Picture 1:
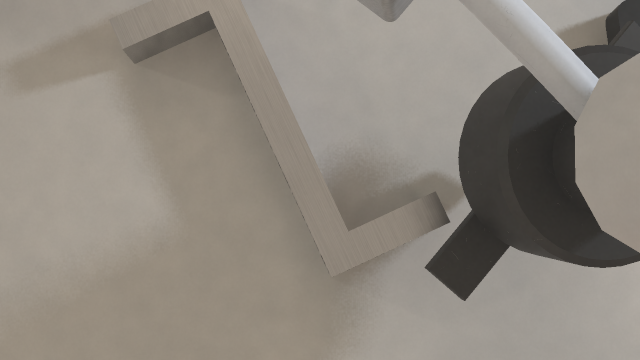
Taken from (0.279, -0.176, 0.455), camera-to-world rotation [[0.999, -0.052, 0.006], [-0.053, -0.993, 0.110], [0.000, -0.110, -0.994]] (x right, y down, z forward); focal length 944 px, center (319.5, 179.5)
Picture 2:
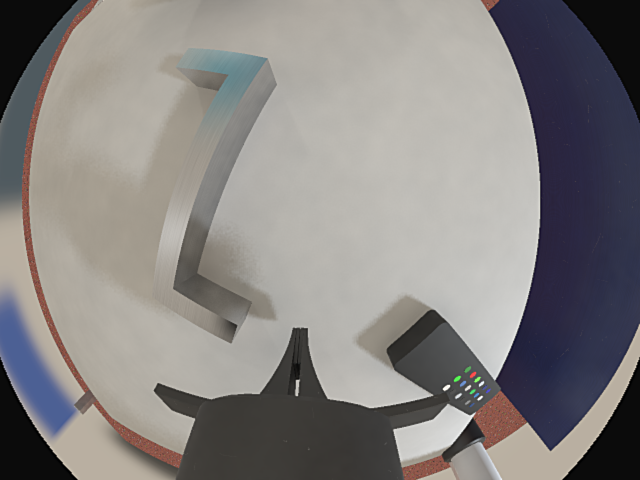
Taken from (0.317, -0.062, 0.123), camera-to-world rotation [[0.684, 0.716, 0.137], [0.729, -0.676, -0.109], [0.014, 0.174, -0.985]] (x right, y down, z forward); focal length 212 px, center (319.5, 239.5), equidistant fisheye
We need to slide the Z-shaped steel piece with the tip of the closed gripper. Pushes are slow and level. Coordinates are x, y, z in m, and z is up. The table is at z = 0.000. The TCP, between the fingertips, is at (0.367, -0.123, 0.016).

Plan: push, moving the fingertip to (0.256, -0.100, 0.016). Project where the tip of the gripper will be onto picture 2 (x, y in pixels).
(195, 174)

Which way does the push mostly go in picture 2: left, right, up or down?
up

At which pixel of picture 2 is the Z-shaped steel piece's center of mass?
(202, 183)

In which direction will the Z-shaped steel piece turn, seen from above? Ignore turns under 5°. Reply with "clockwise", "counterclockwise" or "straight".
straight
